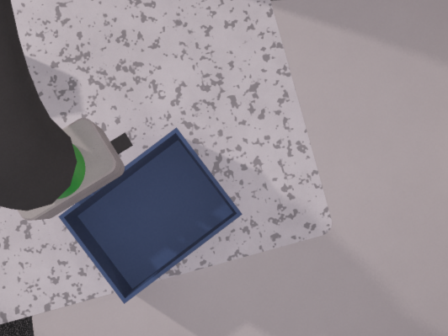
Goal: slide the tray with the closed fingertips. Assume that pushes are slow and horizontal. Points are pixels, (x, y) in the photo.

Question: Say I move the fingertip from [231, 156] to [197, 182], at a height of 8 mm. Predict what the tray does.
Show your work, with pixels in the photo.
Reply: In the photo, it goes mostly left.
The center of mass is at [153, 214].
The push's line passes through the center of mass.
Pushing left, through the center of mass, slides it with almost no turn.
Answer: It slides along with almost no turn.
